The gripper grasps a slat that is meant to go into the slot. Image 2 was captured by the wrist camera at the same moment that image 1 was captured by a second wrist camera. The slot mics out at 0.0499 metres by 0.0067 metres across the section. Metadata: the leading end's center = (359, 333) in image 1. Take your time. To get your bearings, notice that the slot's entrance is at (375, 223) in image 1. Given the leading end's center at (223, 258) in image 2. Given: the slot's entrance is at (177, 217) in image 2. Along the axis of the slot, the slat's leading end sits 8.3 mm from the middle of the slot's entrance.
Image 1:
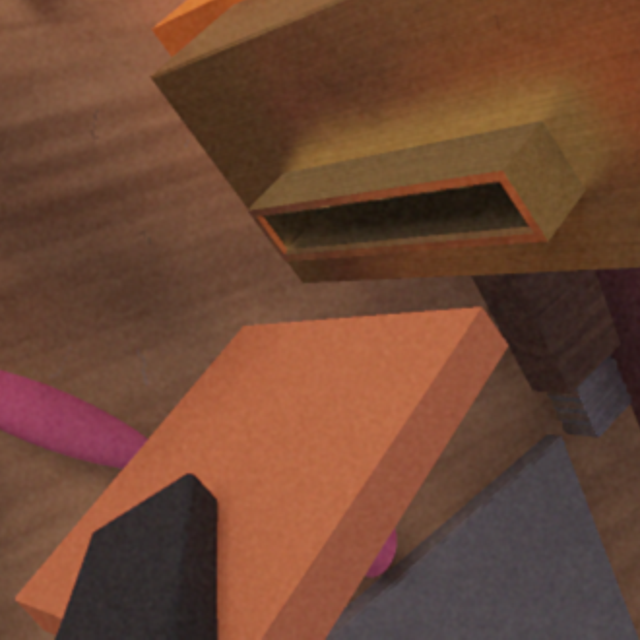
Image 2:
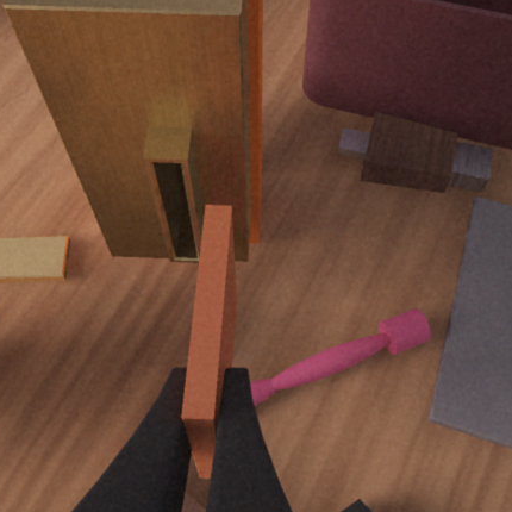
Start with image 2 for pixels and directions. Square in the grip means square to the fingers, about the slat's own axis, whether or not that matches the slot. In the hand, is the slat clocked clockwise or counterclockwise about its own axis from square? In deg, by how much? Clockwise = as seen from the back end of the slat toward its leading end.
0 deg
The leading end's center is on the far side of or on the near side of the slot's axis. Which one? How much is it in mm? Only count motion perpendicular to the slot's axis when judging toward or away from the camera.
Far side, 5 mm
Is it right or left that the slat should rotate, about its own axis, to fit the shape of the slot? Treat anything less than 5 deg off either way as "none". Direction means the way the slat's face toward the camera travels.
none
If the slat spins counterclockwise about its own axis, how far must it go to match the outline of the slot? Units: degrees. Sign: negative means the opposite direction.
0
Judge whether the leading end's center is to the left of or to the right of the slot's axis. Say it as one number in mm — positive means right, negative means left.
+13
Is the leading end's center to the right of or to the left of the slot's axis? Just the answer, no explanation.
Right
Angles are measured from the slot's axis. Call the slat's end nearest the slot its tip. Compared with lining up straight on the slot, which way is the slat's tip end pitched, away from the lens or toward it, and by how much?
Away from the lens, 4°
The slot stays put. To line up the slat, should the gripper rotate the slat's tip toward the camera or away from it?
Rotate the tip 4° toward the camera.
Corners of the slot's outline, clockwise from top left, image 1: (260, 219), (498, 185), (527, 229), (285, 251)
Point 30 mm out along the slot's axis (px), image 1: (238, 381)
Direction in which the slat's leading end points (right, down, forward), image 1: [0.57, -0.60, 0.56]
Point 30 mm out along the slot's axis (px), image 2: (164, 321)
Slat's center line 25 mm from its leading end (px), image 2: (215, 343)
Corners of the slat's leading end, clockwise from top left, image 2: (205, 204), (231, 205), (236, 301), (216, 300)
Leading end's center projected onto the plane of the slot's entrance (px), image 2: (225, 232)
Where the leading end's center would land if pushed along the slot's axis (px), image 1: (392, 293)
